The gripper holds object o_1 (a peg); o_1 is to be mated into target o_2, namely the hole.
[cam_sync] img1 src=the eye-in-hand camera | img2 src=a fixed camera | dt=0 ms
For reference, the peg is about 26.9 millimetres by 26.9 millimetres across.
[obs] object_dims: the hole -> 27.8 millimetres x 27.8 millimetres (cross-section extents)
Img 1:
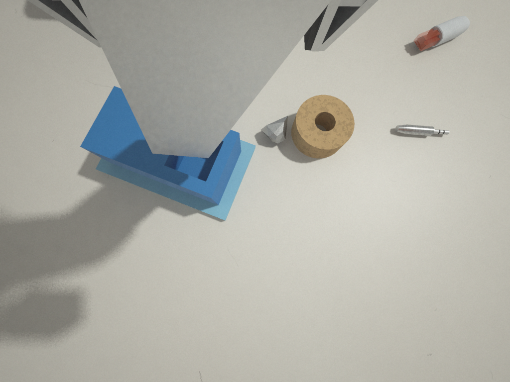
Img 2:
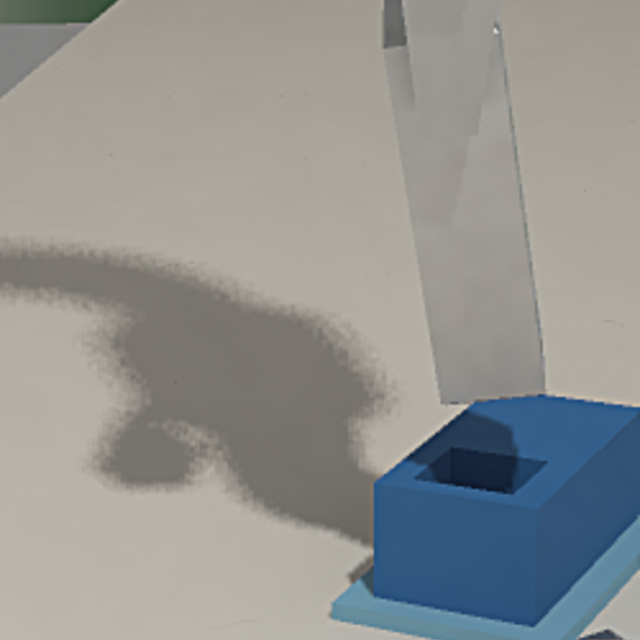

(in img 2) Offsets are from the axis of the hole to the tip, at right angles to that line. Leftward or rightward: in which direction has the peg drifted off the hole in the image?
Rightward
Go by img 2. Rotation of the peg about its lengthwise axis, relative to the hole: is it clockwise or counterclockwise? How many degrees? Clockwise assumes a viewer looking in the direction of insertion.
21.1 degrees counterclockwise
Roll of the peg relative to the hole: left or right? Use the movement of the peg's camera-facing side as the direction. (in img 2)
right
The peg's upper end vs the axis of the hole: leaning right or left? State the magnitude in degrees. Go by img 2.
7.6 degrees left
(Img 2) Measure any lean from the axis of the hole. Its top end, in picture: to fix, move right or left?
right
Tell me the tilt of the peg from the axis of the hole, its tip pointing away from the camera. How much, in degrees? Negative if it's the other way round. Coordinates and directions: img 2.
17.6
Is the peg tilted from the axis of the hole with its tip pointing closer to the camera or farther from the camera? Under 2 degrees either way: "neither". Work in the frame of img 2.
farther
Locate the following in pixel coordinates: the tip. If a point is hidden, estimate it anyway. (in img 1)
(182, 130)
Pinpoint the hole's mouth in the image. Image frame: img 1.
(194, 153)
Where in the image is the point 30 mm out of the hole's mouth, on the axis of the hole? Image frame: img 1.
(180, 132)
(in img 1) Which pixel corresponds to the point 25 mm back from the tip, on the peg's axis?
(184, 113)
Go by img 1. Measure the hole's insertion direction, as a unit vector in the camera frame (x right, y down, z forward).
[-0.02, 0.19, 0.98]
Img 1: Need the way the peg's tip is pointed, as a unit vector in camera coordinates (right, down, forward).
[-0.31, 0.04, 0.95]
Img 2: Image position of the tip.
(492, 373)
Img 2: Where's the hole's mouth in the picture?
(481, 470)
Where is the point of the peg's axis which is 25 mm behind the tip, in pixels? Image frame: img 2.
(481, 296)
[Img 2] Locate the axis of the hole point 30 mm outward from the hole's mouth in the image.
(483, 365)
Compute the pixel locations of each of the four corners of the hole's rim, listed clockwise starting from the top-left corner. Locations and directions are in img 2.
(412, 479), (451, 447), (549, 461), (513, 495)
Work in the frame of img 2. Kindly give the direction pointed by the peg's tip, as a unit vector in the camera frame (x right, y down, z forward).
[0.27, 0.80, 0.53]
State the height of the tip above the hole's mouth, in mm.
28
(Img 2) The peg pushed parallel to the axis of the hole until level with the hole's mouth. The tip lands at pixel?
(490, 470)
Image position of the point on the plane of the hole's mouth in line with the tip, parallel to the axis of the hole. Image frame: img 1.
(194, 149)
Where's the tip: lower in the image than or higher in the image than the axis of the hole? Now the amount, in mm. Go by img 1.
2 mm higher
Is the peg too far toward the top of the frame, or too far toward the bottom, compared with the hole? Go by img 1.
Too far toward the top
